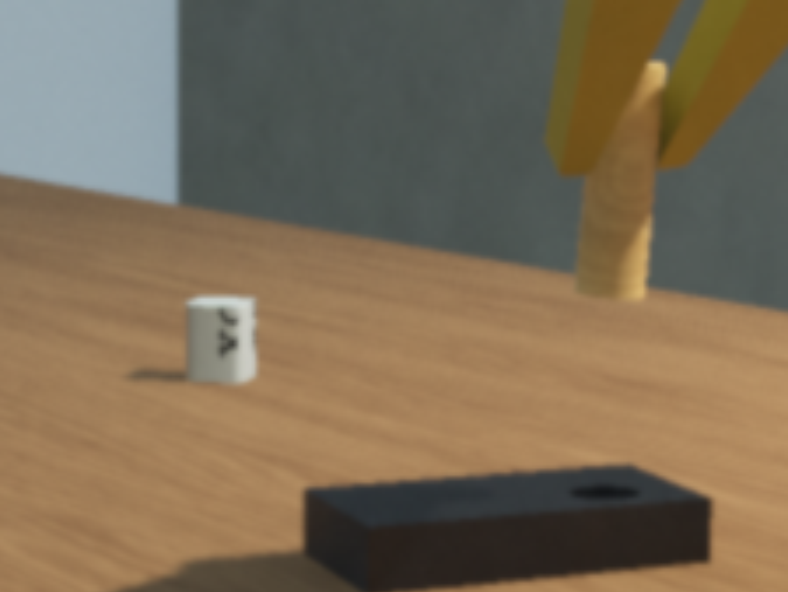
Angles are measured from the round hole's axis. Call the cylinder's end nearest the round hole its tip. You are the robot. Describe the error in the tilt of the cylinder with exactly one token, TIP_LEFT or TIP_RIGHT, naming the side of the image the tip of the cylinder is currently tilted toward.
TIP_LEFT

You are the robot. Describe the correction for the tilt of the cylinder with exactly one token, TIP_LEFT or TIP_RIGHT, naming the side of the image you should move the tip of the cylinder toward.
TIP_RIGHT

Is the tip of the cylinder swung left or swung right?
It's swung left.
